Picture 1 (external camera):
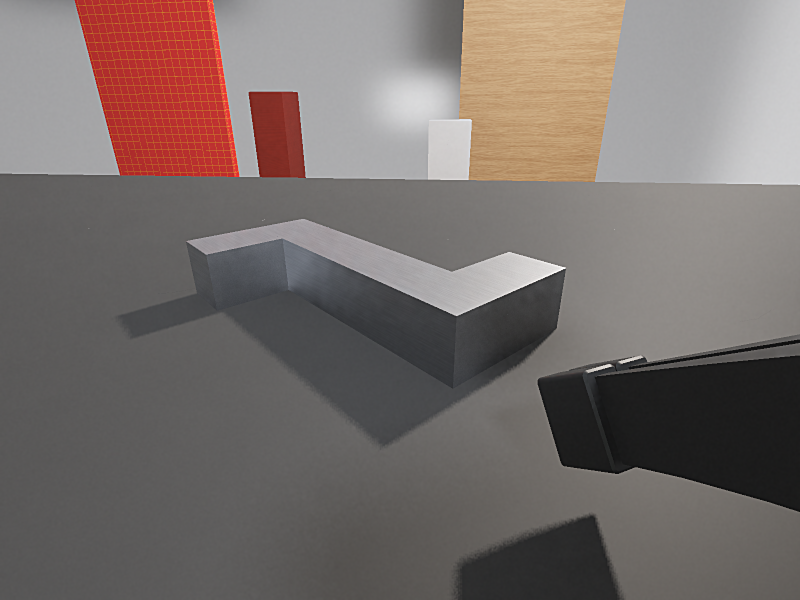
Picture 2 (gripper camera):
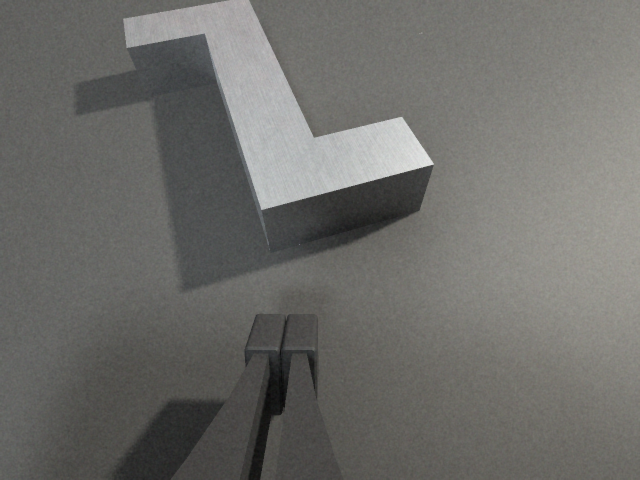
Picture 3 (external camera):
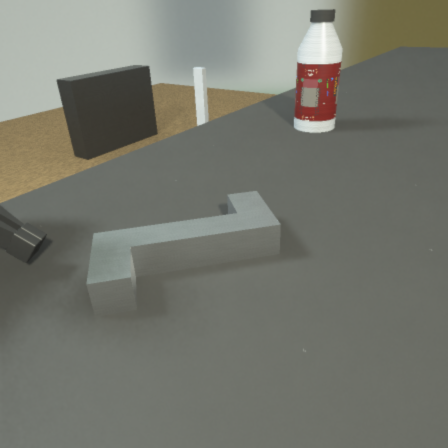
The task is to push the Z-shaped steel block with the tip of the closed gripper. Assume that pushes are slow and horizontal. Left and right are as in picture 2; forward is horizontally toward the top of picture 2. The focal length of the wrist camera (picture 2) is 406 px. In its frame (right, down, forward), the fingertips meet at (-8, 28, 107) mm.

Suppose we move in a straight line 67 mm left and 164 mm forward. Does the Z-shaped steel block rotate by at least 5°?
Yes.

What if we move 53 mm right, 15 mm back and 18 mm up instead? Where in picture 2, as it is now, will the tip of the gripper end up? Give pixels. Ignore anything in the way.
(536, 386)

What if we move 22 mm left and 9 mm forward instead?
(208, 313)

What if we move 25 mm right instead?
(384, 344)
